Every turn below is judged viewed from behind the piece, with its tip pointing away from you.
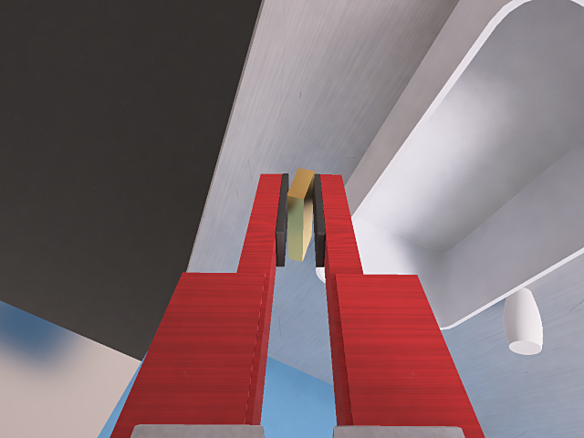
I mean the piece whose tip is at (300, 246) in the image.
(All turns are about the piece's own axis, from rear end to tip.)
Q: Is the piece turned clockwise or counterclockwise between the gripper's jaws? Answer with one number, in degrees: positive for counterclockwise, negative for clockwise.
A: -16

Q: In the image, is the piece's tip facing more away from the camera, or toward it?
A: away

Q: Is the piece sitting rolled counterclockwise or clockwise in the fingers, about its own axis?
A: clockwise
